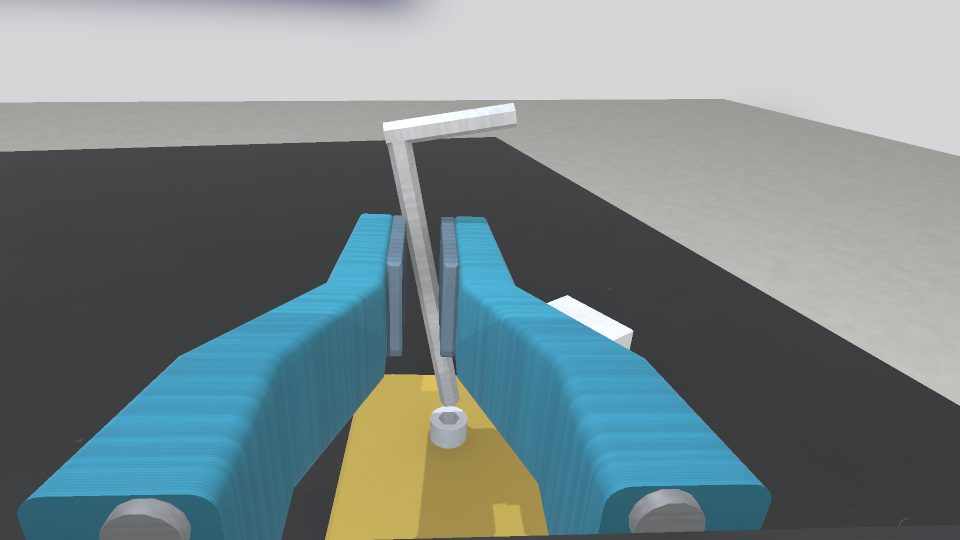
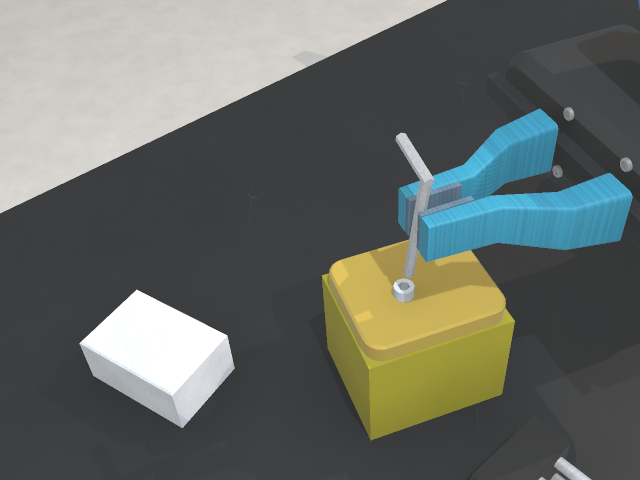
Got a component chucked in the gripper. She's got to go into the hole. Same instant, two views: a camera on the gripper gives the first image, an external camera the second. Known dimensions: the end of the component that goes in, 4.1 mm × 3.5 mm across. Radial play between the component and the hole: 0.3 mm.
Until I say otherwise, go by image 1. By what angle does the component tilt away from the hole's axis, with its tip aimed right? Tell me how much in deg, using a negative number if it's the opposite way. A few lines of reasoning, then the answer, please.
Tip at (450,401)
50 mm back along its center line: (405,173)
If it were straight, that would be at (461,170)
The difference has a component of 55.7 px left
At about 5.77 px/mm, that's 55.7 / 5.77 = 9.7 mm
Its top leans asin(9.7 / 50) = 11° that way, so its tip points right
Answer: 11
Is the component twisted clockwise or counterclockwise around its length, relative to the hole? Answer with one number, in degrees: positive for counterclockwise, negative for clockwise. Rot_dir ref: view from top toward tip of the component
2
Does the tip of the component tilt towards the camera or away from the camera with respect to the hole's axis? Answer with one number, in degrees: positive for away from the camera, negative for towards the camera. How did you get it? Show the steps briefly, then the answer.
If it were straight, the component would be seen about 52° from end-on
It's seen about 52° from end-on
Its top leans 52 - 52 = 0°
Answer: 0
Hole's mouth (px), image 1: (448,417)
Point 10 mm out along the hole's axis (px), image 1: (450,380)
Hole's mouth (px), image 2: (403,286)
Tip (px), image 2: (408,274)
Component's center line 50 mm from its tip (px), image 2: (423,192)
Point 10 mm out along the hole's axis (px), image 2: (404,268)
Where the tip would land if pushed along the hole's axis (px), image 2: (408,284)
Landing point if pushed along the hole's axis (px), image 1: (449,423)
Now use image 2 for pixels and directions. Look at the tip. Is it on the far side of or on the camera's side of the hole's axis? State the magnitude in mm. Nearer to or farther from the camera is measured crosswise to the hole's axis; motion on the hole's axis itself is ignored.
Far side, 0.9 mm
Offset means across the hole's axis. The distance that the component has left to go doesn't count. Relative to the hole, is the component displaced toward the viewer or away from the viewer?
Away from the viewer
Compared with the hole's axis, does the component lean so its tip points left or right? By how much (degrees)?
Left, 5 degrees
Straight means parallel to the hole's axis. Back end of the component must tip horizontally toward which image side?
Left
